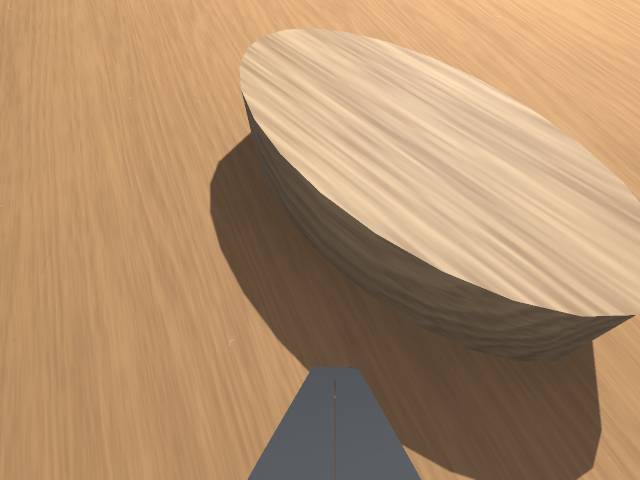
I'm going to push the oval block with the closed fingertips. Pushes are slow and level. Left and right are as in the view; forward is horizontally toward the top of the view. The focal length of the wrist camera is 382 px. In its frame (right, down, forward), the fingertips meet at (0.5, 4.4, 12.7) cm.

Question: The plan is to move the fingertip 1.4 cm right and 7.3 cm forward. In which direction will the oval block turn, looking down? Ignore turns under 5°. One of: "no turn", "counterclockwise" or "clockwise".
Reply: clockwise
